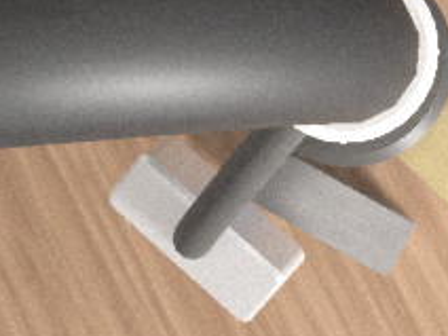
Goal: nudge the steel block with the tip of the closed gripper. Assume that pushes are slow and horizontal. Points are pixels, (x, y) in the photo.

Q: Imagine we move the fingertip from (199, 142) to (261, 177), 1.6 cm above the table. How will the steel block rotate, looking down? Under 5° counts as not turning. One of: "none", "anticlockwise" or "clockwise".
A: none
